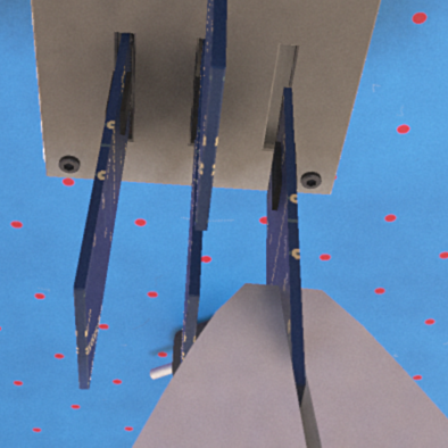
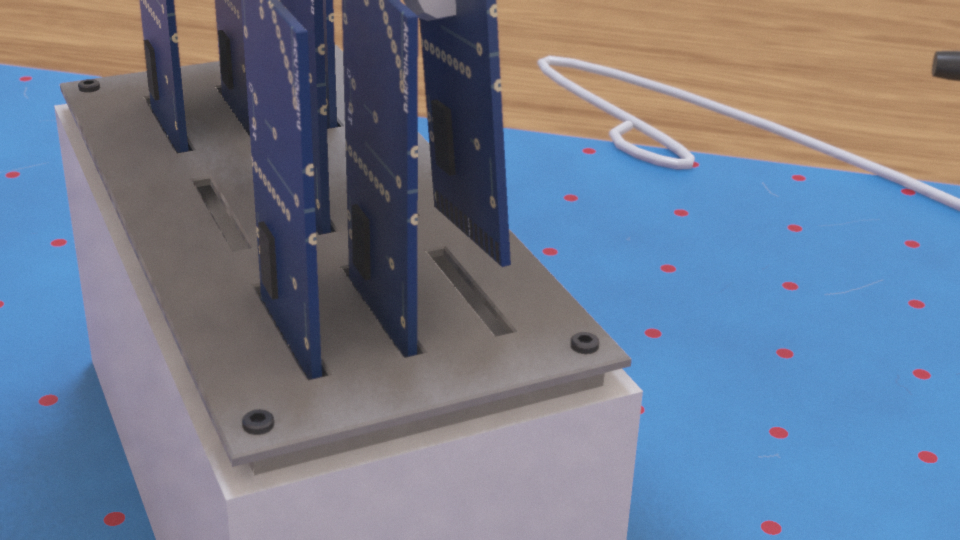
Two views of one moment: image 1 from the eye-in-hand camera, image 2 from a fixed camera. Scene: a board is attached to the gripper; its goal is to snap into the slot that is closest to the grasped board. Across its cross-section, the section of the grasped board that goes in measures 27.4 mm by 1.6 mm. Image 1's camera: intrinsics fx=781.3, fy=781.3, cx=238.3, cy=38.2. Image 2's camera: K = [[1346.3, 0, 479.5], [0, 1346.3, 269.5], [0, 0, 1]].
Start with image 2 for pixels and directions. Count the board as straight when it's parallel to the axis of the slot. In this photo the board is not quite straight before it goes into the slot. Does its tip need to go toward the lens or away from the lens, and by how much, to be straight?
Away from the lens, 5°

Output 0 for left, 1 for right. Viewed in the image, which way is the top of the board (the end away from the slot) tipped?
0

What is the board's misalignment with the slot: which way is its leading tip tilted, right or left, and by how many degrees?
Right, 5 degrees

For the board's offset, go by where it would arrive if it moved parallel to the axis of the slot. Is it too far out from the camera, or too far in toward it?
Too far in toward the camera, 1.2 mm.
